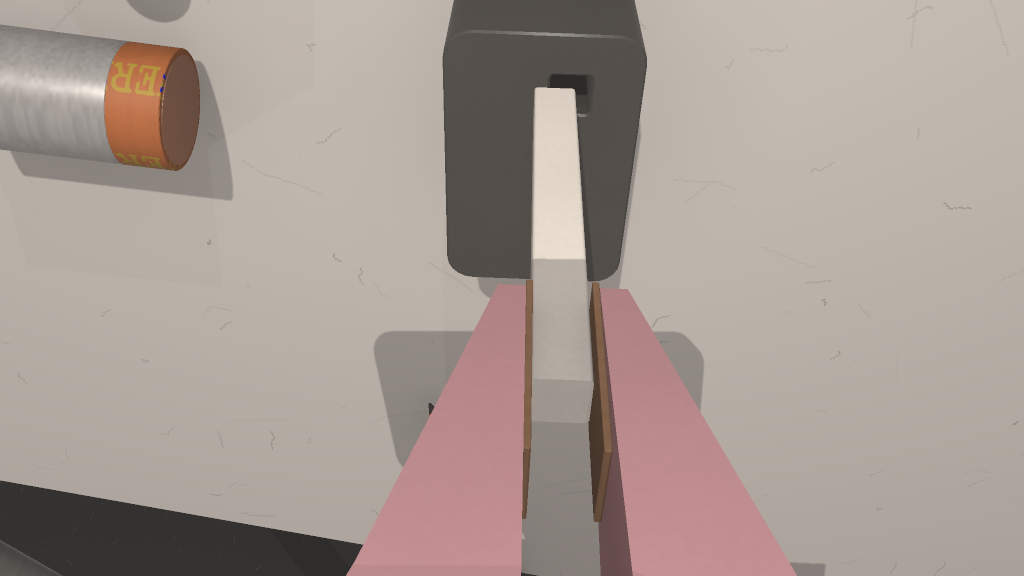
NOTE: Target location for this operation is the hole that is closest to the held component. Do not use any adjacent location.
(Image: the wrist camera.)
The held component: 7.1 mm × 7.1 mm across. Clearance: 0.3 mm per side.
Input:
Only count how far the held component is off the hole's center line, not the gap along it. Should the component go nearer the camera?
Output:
No
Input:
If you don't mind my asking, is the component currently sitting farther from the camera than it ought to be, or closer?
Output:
closer
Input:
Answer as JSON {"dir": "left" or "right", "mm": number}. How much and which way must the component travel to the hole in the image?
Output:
{"dir": "right", "mm": 3.0}
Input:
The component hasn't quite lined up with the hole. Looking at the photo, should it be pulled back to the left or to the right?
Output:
It should be pulled back to the right.
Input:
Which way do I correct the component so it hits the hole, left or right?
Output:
right
